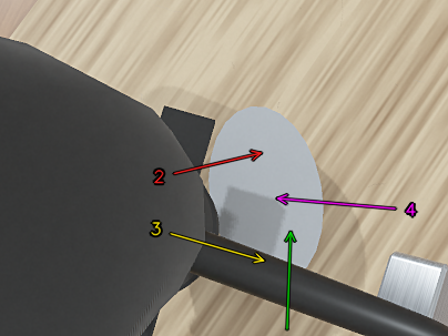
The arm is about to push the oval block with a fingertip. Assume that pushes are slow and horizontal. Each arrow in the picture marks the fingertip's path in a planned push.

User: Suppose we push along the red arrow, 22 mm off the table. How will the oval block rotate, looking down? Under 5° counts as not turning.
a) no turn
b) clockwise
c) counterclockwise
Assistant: b
